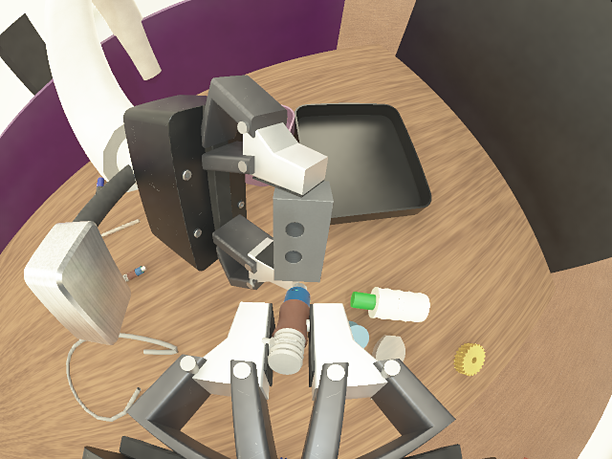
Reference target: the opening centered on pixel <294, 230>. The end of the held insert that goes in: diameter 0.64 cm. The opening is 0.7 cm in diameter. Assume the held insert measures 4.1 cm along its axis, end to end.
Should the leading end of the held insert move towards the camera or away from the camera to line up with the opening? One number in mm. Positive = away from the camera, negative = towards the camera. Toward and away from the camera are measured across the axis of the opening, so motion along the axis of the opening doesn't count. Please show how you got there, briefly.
Tip at [299, 289], opening at [294, 230]
Gap along the axis ≈ 9.5 mm
Pushed straight in, it lands at [299, 272]
Its miss has a component of 41.8 px away from the camera
Scale that way ≈ 1.83 px/mm
Offset = 41.8 / 1.83 = 22.8 mm
So: -22.8
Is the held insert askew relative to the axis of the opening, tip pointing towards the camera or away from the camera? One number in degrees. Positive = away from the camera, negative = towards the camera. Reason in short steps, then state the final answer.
If it were straight, the held insert would be seen about 51° from end-on
It's seen about 31° from end-on
Its tail end leans 51 - 31 = 20° towards the camera, so its tip points away from the camera
So: 20
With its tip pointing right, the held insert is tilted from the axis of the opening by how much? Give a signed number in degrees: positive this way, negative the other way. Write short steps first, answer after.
Tip at [299, 289]
30 mm back along its center line: [289, 339]
If it were straight, that would be at [299, 358]
The difference has a component of 9.6 px left
At about 3.18 px/mm, that's 9.6 / 3.18 = 3.0 mm
Its tail end leans asin(3.0 / 30) = 6° that way, so its tip points right
So: 6
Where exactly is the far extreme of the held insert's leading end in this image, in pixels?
[299, 295]
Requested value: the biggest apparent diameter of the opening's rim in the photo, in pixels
19
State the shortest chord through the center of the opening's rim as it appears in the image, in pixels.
15
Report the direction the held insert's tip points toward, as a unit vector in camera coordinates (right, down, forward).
[0.10, -0.32, 0.94]
